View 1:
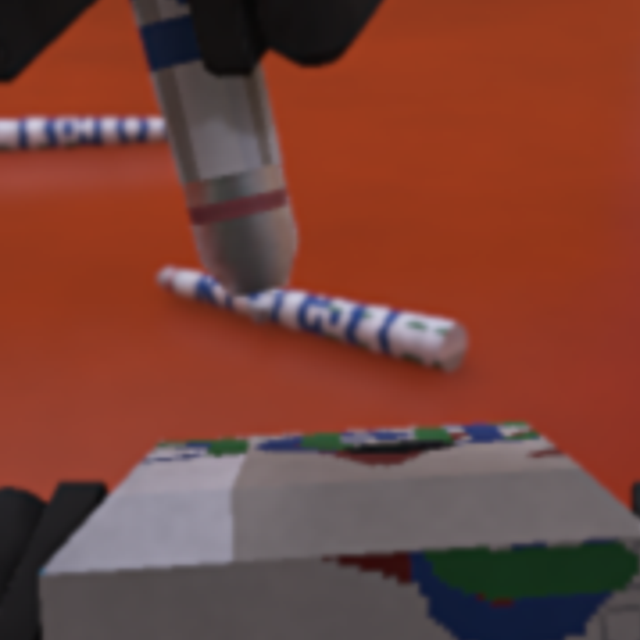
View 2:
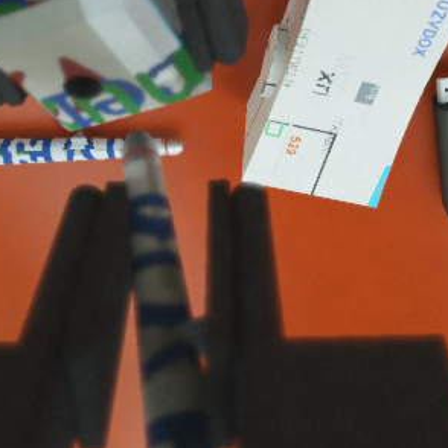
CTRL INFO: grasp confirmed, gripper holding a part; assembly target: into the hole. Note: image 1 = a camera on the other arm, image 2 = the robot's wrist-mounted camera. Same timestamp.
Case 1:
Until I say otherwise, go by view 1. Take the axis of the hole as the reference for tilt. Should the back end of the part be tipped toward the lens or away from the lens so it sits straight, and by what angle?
Away from the lens, 4.8°
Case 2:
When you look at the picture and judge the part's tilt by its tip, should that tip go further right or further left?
The tip should go further left.
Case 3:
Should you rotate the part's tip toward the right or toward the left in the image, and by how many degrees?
Toward the left, 9.6°
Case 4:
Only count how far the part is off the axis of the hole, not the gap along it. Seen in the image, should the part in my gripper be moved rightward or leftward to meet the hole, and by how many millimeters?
Rightward, 5.6 mm
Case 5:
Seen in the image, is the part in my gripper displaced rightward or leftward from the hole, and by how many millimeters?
Leftward, 5.6 mm
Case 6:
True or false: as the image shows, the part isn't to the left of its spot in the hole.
False
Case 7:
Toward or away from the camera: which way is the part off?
Away from the camera
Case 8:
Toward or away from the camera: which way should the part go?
Toward the camera
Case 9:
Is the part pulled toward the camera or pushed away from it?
pushed
